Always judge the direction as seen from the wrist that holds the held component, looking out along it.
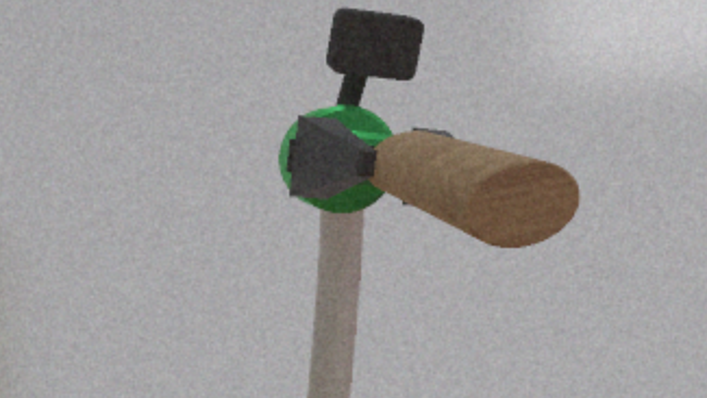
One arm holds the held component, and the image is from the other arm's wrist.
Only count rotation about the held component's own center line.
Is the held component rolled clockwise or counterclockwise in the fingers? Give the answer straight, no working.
clockwise
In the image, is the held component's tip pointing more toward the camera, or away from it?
toward
